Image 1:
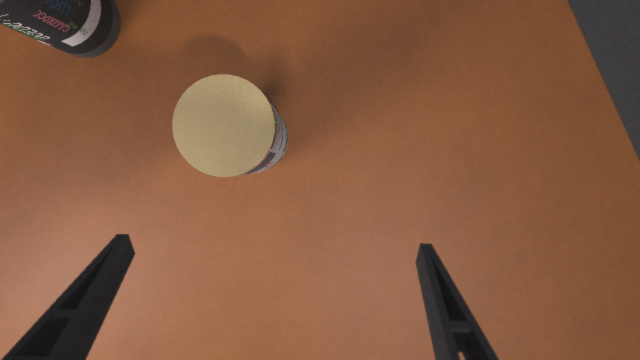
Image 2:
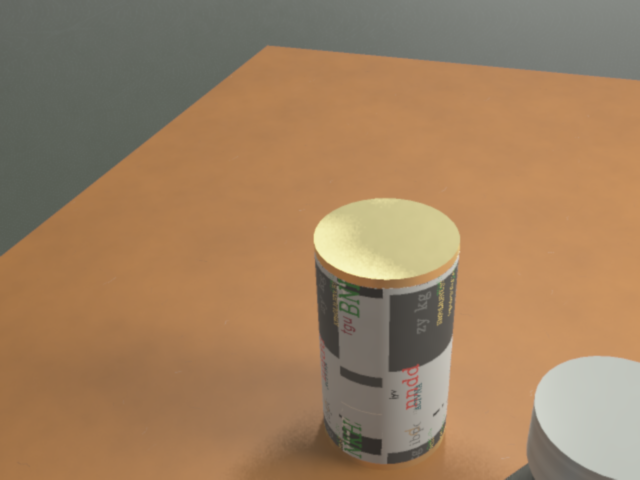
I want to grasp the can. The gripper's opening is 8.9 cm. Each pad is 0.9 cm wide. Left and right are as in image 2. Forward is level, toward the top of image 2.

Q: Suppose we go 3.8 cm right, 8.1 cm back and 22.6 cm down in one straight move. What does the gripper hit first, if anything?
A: The can
